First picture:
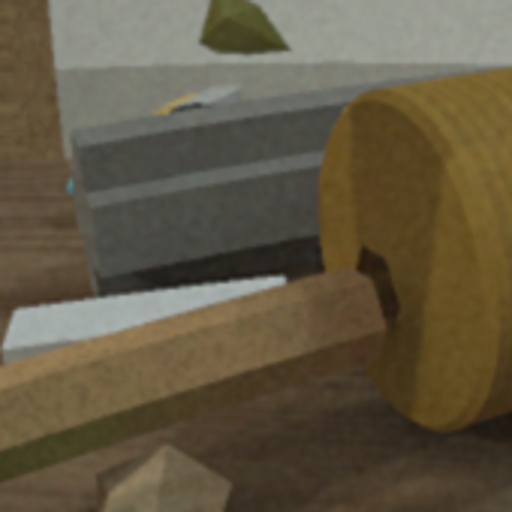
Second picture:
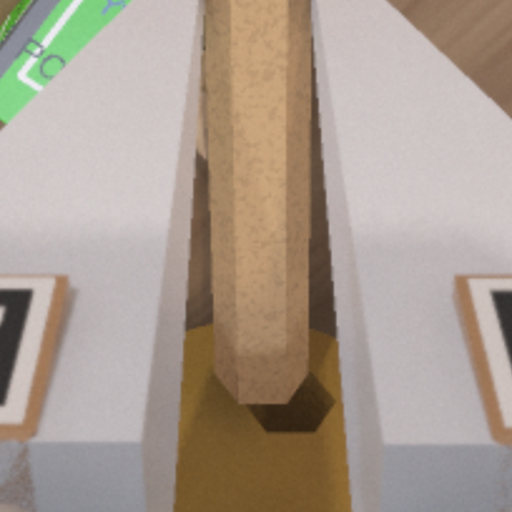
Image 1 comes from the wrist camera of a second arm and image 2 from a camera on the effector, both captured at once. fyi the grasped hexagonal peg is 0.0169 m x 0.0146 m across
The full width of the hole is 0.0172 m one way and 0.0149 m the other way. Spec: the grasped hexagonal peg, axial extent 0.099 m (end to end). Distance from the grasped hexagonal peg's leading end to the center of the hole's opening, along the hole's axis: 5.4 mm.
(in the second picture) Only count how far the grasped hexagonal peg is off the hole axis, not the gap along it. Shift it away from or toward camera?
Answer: Toward
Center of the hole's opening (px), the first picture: (375, 291)
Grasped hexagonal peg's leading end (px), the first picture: (363, 313)
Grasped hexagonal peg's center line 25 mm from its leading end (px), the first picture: (230, 352)
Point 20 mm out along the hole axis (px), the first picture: (274, 319)
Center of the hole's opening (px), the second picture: (289, 400)
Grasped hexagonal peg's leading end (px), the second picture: (261, 373)
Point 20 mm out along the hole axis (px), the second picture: (289, 313)
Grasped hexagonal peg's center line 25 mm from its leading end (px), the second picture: (260, 262)
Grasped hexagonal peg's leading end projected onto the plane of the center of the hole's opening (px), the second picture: (261, 396)
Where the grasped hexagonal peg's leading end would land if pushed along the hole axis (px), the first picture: (390, 305)
